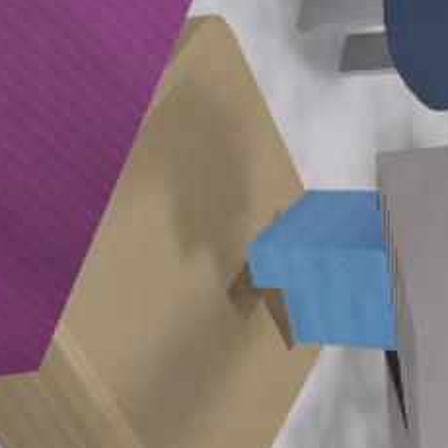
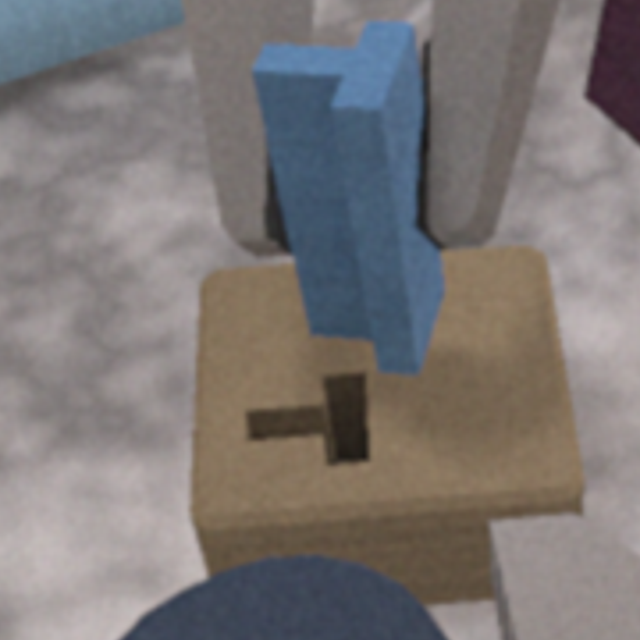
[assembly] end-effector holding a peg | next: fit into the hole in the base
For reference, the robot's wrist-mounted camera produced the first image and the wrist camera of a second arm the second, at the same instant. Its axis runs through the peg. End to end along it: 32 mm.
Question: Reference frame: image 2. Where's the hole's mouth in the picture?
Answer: (306, 421)
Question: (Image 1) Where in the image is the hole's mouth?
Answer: (276, 294)
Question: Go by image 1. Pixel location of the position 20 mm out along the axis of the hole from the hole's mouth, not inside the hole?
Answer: (444, 298)
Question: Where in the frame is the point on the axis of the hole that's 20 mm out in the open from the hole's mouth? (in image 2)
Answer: (281, 279)
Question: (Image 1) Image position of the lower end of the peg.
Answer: (290, 275)
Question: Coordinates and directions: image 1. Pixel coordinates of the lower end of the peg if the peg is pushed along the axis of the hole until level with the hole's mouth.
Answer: (226, 274)
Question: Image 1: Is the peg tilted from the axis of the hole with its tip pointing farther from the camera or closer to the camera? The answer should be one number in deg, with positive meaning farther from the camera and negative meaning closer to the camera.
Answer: -2
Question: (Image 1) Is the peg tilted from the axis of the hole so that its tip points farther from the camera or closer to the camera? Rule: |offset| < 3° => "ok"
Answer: ok
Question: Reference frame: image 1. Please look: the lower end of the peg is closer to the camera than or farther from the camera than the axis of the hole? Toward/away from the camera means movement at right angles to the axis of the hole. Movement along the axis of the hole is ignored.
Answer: Closer
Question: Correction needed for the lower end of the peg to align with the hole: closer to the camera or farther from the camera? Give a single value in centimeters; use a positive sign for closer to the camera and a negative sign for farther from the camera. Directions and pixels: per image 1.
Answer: -0.96
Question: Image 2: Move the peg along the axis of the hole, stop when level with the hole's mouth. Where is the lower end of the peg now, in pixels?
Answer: (379, 378)
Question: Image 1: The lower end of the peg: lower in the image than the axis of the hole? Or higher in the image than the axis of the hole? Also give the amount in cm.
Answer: Higher, 0.20 cm
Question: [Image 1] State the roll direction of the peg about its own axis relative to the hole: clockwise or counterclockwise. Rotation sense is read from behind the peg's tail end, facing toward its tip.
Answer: Clockwise
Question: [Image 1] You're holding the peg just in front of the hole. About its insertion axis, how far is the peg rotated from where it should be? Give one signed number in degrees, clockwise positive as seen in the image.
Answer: +16°
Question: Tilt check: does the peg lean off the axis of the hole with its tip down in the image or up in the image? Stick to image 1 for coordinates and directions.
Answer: Up
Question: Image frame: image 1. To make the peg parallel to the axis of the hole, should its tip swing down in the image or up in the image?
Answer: Down
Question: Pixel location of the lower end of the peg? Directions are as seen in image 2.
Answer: (373, 327)
